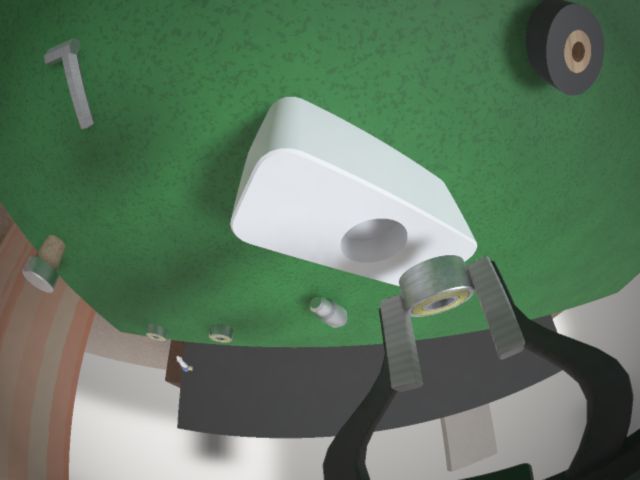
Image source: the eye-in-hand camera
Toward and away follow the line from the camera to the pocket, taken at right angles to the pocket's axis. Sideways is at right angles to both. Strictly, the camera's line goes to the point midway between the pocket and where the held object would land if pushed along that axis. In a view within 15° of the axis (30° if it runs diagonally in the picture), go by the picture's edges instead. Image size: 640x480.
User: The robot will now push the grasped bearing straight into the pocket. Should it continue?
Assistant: Not yet. Tilt the grasped bearing's back end 6° towards the camera, pivoting on its leading end. Shift the grasped bearing 15.5 mm left and 8.2 mm towards the camera. Then slide it straight in.
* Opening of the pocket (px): (374, 242)
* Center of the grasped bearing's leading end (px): (431, 273)
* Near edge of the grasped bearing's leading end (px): (430, 258)
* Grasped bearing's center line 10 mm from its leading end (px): (440, 301)
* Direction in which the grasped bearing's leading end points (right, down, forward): [-0.10, -0.82, 0.56]
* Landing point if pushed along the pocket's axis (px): (421, 242)
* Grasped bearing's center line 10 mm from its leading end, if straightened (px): (440, 300)
